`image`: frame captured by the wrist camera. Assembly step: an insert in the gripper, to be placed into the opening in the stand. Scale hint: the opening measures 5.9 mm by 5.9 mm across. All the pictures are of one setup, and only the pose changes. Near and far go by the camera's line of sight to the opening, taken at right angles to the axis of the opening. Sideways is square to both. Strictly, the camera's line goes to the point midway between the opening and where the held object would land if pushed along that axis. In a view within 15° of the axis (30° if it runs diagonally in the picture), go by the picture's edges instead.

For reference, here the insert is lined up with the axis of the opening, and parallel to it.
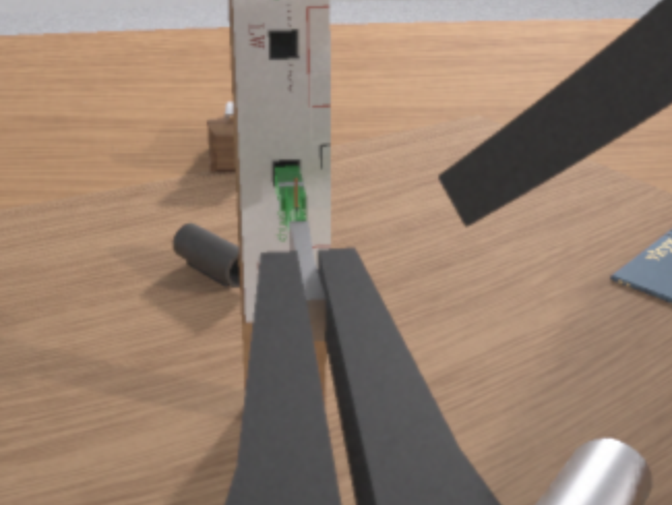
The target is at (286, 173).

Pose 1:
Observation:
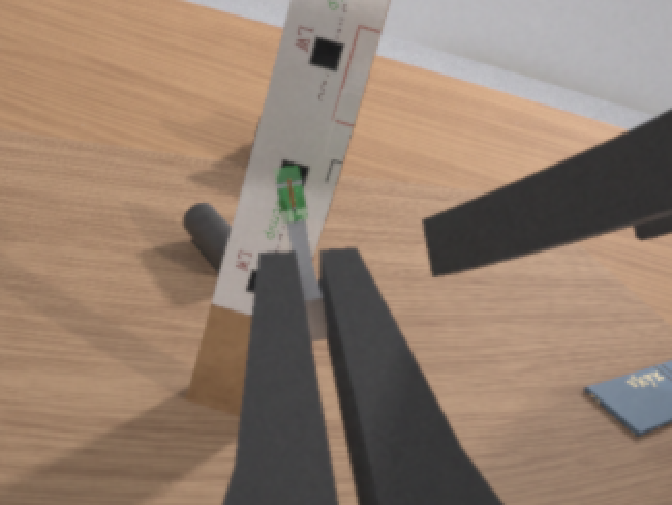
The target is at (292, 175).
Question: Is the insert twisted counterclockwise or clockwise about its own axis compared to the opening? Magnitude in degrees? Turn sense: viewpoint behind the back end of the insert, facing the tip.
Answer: Counterclockwise, 24°
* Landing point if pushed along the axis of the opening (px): (290, 168)

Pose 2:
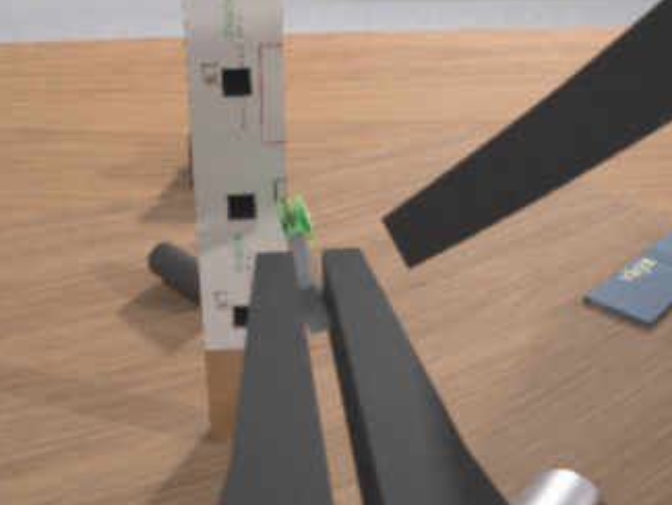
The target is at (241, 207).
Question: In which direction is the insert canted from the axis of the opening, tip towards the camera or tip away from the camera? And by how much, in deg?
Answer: Away, 9°
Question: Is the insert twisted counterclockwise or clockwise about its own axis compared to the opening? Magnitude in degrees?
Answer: Counterclockwise, 20°
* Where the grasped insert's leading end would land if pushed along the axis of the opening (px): (292, 202)

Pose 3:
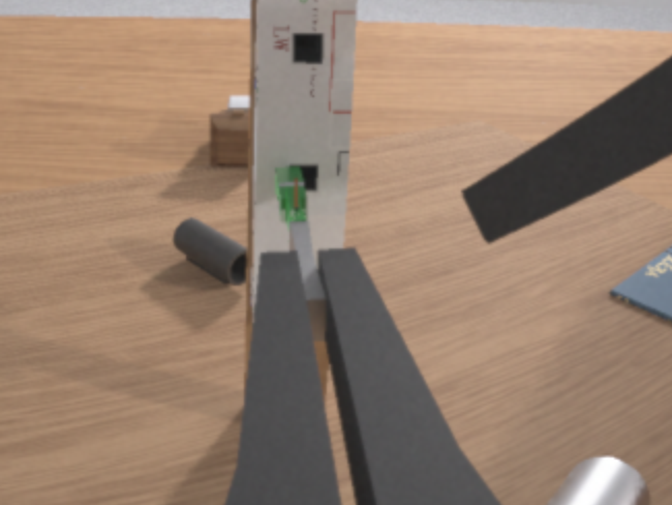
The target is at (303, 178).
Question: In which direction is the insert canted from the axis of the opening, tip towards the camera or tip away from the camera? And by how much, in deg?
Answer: Away, 1°
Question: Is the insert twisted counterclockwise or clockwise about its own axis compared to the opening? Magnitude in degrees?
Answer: Counterclockwise, 3°
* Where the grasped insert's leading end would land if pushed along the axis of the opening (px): (287, 177)

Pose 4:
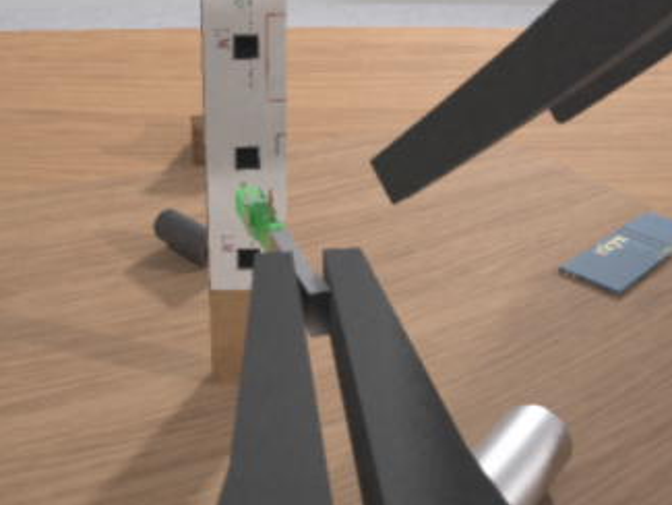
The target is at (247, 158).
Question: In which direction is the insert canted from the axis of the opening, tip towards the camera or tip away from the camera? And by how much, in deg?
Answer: Away, 5°
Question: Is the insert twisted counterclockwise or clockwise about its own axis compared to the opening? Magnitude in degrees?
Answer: Counterclockwise, 1°
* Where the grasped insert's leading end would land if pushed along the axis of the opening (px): (244, 151)

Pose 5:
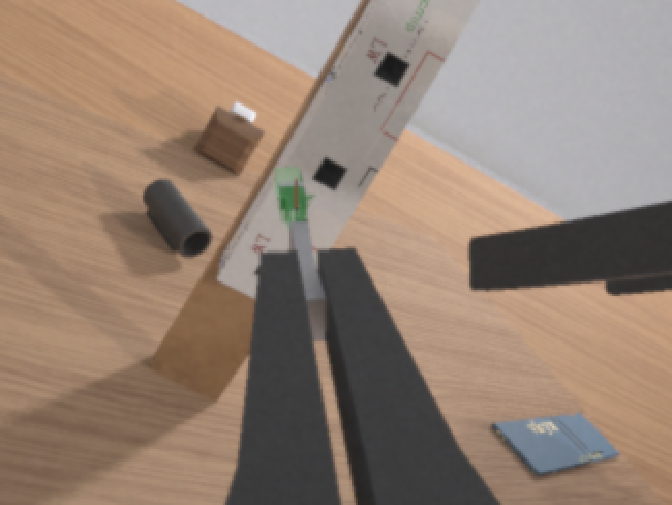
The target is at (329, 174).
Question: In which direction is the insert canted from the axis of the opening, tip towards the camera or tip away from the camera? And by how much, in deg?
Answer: Towards, 3°
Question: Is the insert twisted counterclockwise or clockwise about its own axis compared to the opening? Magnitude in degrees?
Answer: Counterclockwise, 30°
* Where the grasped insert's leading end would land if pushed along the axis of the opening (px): (288, 156)

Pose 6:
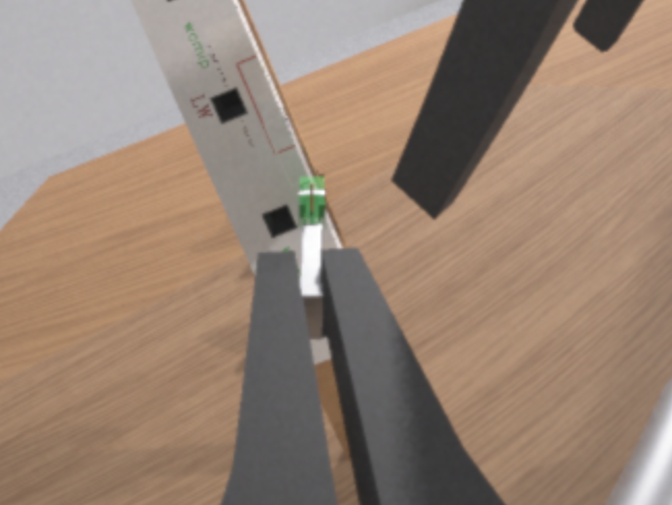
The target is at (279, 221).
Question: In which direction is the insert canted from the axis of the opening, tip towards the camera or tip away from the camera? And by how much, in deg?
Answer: Towards, 1°
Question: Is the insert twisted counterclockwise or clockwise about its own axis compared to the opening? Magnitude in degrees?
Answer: Clockwise, 21°
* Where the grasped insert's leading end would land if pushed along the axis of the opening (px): (311, 183)

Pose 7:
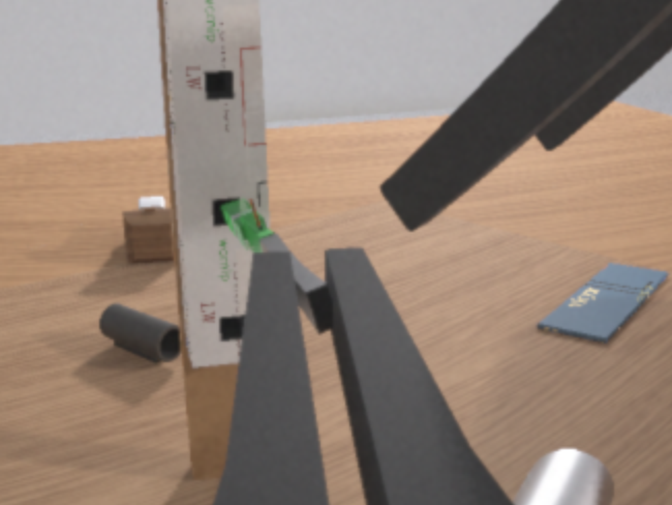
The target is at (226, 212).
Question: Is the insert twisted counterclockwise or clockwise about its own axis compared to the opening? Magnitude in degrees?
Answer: Counterclockwise, 14°
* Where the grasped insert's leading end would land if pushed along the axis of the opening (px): (231, 204)
